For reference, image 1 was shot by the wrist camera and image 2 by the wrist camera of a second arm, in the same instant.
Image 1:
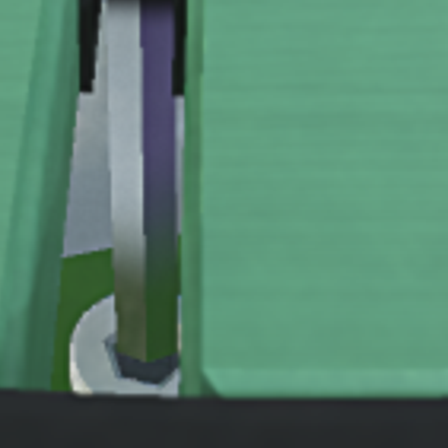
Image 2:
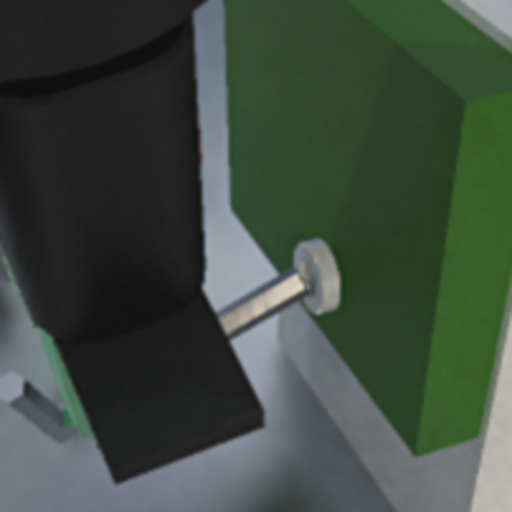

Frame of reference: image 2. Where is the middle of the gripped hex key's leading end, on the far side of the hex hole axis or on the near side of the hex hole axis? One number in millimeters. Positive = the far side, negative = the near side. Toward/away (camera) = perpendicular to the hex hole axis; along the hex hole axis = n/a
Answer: 0
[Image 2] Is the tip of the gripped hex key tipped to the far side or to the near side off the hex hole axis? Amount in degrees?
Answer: near side, 17°
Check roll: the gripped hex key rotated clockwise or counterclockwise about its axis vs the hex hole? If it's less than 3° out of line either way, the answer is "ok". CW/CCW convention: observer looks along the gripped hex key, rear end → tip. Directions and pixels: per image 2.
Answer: clockwise
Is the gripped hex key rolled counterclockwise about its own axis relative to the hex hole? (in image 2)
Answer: no
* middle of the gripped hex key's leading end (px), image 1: (147, 344)
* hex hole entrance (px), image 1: (147, 350)
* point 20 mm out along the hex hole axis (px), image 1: (155, 233)
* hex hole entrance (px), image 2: (307, 279)
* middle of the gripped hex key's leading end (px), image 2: (302, 280)
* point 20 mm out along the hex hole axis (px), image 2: (217, 302)
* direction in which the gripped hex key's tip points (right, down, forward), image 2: [0.87, -0.49, -0.10]
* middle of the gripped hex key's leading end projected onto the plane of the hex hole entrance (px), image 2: (307, 278)
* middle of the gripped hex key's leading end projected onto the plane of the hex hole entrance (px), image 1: (147, 351)
